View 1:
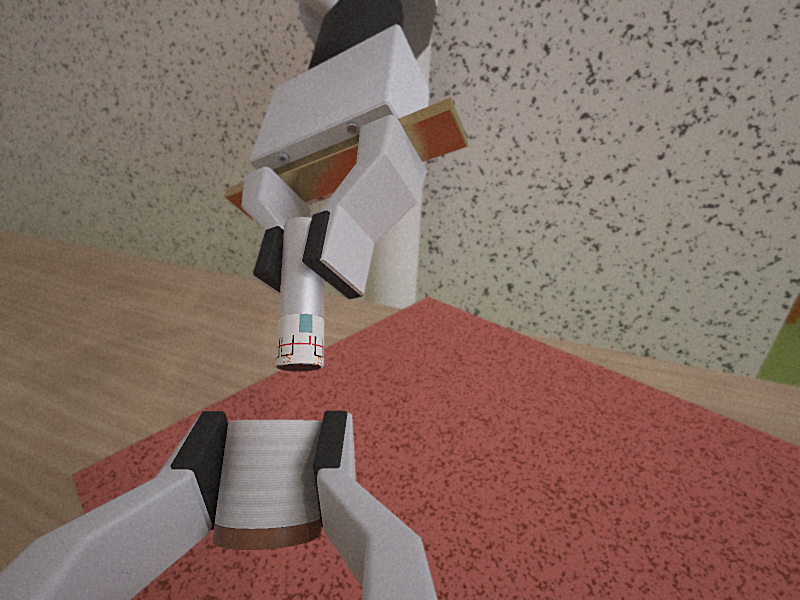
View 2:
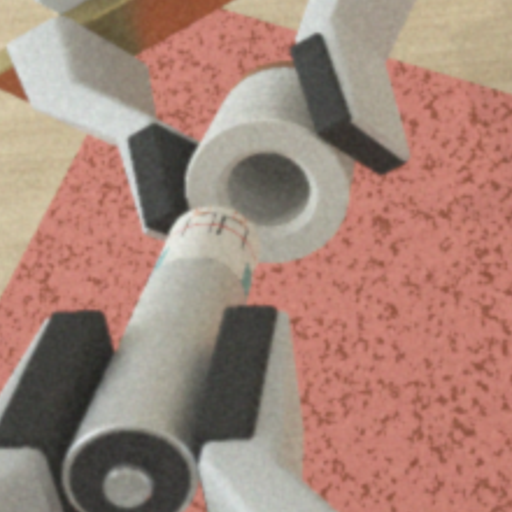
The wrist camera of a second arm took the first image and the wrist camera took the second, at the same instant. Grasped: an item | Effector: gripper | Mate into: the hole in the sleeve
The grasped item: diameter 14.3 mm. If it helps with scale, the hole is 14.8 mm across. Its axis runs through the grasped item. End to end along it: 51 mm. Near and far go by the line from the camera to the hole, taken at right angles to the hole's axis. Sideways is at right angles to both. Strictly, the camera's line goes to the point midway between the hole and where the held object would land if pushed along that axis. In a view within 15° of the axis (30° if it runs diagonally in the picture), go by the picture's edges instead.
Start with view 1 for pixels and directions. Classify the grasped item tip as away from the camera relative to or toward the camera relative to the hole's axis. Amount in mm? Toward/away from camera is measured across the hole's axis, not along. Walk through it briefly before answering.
View 1: tip at (299, 368), hole at (279, 421)
View 2: tip at (215, 245), hole at (267, 193)
Let g be the gap along the axis, d the offset away from view 1's camera, and s the offset to the right in view 1
s ≈ 4.6 mm
In view 1 it looks 16.0 mm out along the axis: 1.0 g - 0.04 d = 16.0
In view 2 it looks -5.1 mm across the axis (right is positive): 0.9 d - 0.43 s = -5.1
Solving: g = 15.9 mm, d = -3.5 mm
Answer: 3.5 mm toward
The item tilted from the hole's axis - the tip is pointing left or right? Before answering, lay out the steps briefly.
Tip at (299, 368)
50 mm back along its center line: (305, 227)
If it were straight, that would be at (311, 226)
The difference has a component of 6.1 px left
At about 2.91 px/mm, that's 6.1 / 2.91 = 2.1 mm
Its tail end leans asin(2.1 / 50) = 2° that way, so its tip points right
Answer: Right
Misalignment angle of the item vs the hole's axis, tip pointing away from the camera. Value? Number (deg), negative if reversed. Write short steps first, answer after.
Tip at (299, 368)
50 mm back along its center line: (305, 227)
If it were straight, that would be at (311, 226)
The difference has a component of 0.8 px away from the camera
At about 1.4 px/mm, that's 0.8 / 1.4 = 0.6 mm
Its tail end leans asin(0.6 / 50) = 1° that way, so its tip points toward the camera
Answer: -1
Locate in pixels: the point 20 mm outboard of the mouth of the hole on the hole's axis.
(285, 356)
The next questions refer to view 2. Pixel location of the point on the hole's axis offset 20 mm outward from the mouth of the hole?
(246, 254)
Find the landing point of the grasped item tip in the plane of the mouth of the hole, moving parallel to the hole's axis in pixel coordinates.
(235, 197)
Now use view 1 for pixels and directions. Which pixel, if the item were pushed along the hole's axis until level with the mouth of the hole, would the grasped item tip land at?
(295, 421)
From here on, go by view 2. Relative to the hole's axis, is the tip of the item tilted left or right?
Left
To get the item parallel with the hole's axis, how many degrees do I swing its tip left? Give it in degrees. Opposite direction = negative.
-2
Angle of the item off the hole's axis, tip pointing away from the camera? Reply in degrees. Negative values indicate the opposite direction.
2
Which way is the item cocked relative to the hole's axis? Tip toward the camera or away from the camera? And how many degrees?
2° away
